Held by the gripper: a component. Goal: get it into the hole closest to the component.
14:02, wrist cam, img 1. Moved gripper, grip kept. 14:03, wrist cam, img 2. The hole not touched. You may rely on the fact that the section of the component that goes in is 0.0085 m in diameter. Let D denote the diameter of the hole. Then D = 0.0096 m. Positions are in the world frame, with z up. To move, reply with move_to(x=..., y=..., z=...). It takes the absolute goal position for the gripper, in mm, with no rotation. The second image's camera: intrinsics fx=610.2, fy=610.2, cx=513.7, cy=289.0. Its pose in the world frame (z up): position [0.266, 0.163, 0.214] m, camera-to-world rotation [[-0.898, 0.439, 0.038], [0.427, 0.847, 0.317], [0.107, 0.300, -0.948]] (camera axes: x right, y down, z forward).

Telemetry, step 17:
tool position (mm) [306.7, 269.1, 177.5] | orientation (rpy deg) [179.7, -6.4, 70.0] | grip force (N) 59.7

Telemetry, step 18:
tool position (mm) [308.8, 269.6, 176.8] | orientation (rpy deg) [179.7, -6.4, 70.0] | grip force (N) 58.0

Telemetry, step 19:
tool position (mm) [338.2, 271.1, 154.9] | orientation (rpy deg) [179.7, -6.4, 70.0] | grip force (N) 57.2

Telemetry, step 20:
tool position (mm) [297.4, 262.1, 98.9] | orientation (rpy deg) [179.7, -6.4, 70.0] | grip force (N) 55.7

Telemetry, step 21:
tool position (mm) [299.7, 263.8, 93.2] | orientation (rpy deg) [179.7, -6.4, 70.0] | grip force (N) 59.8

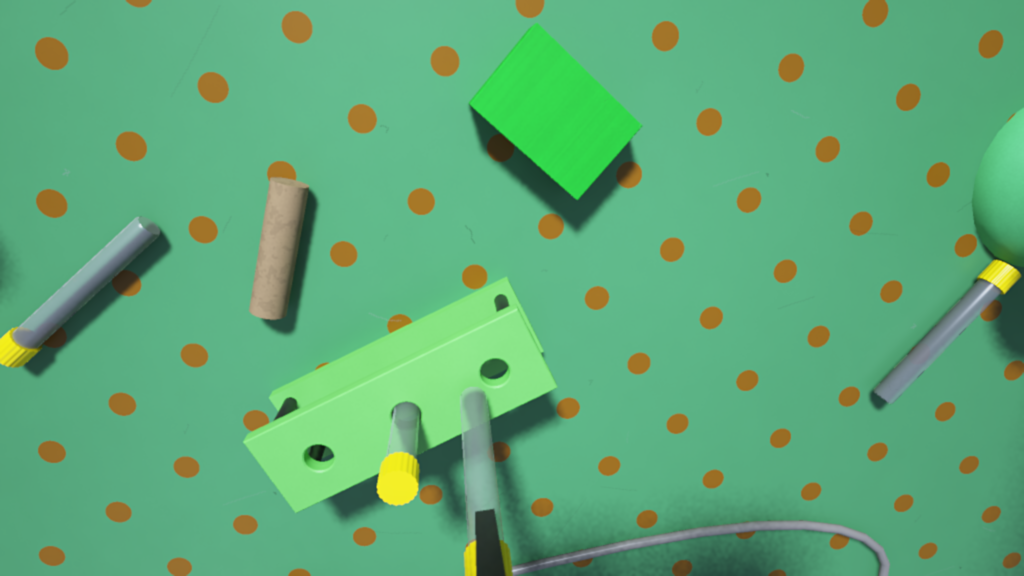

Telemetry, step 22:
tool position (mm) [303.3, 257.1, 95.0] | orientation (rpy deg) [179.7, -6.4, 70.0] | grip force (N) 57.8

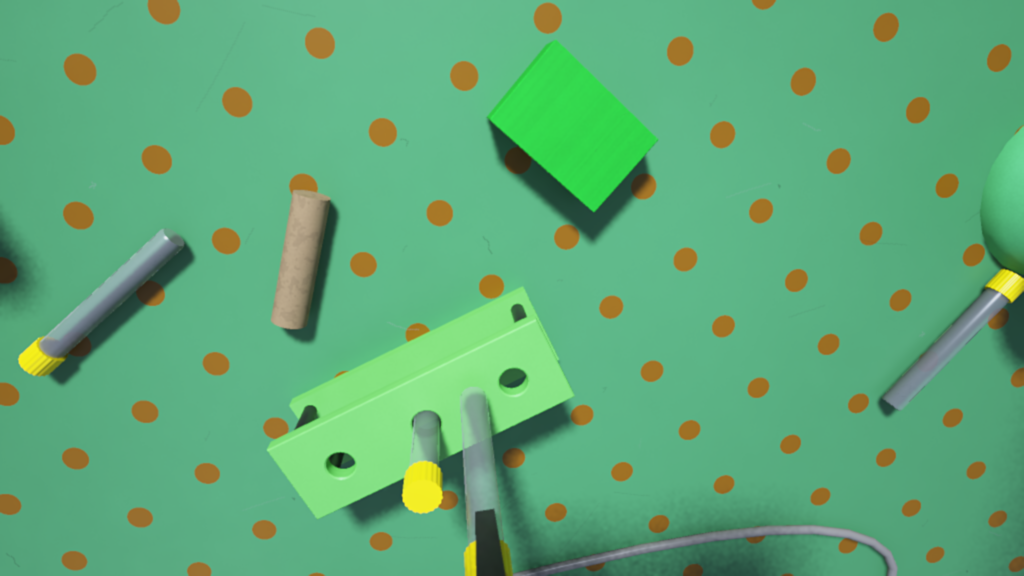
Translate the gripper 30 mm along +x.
move_to(x=333.3, y=257.1, z=95.0)

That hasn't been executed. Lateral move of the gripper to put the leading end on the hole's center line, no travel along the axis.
move_to(x=290.4, y=261.0, z=95.0)

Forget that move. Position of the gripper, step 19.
[338.2, 271.1, 154.9]

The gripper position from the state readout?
[303.3, 257.1, 95.0]

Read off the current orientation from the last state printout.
[179.7, -6.4, 70.0]
